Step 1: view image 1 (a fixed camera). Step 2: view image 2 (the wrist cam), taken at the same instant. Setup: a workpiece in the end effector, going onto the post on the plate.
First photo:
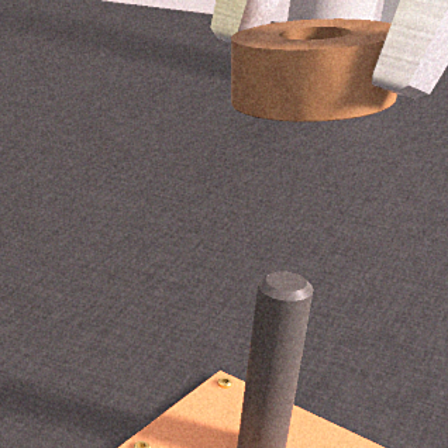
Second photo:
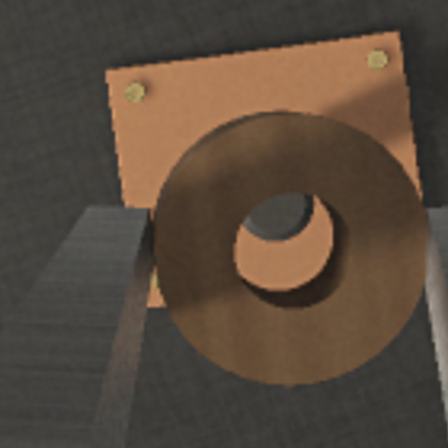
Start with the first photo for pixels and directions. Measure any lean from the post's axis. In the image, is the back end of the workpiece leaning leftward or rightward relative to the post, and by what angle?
Leftward, 6°

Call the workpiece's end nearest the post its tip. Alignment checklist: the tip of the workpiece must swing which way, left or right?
left

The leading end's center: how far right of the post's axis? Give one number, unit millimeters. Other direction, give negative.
-0.4

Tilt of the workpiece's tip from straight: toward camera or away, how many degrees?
Toward, 2°

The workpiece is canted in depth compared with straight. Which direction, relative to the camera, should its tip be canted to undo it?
Away from the camera
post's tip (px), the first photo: [286, 280]
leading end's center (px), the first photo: [311, 100]
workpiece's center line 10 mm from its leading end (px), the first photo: [314, 50]
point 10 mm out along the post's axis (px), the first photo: [292, 243]
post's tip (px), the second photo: [275, 204]
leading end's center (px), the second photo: [279, 237]
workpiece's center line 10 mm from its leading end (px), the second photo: [290, 247]
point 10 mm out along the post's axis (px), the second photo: [277, 213]
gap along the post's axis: 43.6 mm
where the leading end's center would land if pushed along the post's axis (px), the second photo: [272, 196]
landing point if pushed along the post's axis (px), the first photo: [284, 283]
